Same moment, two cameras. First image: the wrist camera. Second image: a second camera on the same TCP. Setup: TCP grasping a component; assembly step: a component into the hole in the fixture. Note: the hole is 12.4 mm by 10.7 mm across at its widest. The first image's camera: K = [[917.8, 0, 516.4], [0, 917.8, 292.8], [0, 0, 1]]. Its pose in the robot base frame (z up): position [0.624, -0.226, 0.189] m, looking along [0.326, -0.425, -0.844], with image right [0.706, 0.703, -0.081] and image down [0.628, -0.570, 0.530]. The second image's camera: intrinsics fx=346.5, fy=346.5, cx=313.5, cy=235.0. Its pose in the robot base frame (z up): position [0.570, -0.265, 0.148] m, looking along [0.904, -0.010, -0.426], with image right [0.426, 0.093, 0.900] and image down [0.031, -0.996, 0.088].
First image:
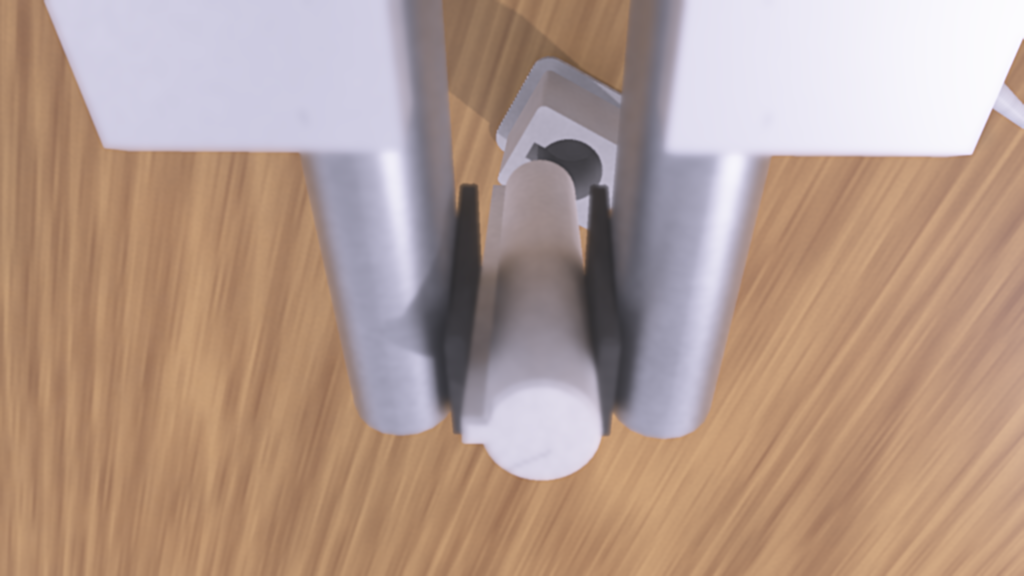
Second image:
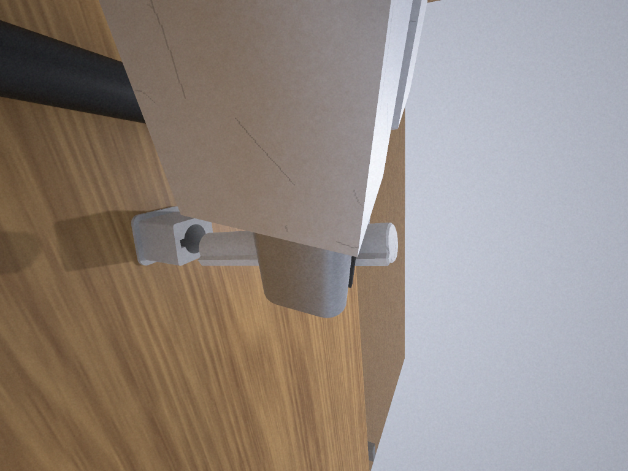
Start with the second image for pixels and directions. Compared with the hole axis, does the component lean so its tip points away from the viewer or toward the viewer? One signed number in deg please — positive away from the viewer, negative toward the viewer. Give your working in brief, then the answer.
If it were straight, the component would be seen about 48° from end-on
It's seen about 46° from end-on
Its tail end leans 48 - 46 = 2° toward the viewer, so its tip points away from the viewer
=> 2
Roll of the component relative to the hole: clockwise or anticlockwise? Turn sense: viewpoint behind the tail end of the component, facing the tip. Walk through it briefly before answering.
Across its tip, its midline runs from (202, 238) to (216, 257)
Matched to the hole, that would run from (206, 234) to (212, 261)
So it's rolled about 29° anticlockwise
=> Anticlockwise
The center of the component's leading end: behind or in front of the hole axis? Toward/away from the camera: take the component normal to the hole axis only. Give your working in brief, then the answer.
The second image: tip at (209, 248), hole at (195, 238)
The first image: tip at (539, 192), hole at (568, 170)
Let g be the gap along the axis, d the offset away from the second image's camera, and s the offset downward in the second image
s ≈ 2.6 mm
In the second image it looks 4.8 mm out along the axis: 0.72 g + 0.69 d - 0.01 s = 4.8
In the first image it looks -4.0 mm across the axis (right is positive): 0.68 d - 0.73 s = -4.0
Solving: g = 9.7 mm, d = -3.1 mm
=> In front
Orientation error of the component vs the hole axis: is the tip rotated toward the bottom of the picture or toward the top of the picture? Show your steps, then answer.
Tip at (209, 248)
50 mm back along its center line: (345, 244)
If it were straight, that would be at (347, 266)
The difference has a component of 22.1 px toward the top of the picture
At about 3.61 px/mm, that's 22.1 / 3.61 = 6.1 mm
Its tail end leans asin(6.1 / 50) = 7° that way, so its tip points toward the bottom of the picture
=> Down
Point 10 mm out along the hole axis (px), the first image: (566, 198)
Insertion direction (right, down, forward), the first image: [0.08, -0.53, 0.84]
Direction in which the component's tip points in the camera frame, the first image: [0.02, -0.43, 0.90]
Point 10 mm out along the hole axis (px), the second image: (217, 241)
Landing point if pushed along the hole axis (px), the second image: (188, 245)
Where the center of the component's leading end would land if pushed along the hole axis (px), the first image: (543, 165)
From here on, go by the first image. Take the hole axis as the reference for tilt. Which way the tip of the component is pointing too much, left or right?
It points too much to the left.
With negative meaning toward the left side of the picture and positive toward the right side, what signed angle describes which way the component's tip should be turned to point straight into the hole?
+3°
